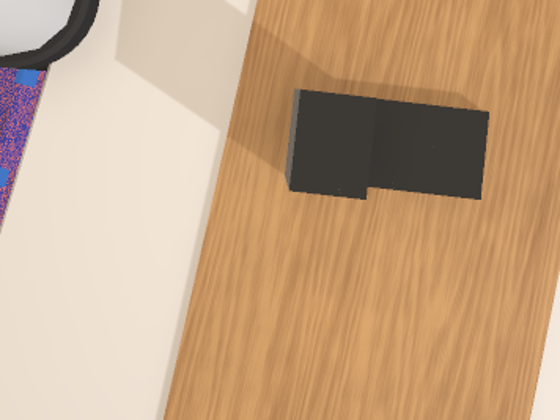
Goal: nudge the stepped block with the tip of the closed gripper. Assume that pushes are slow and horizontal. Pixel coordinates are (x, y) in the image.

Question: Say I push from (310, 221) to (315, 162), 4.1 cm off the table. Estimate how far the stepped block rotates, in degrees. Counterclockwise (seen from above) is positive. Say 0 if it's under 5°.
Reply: -21

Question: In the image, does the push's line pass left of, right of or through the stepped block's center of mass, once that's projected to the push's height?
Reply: Left of it

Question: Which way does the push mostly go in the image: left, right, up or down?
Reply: up
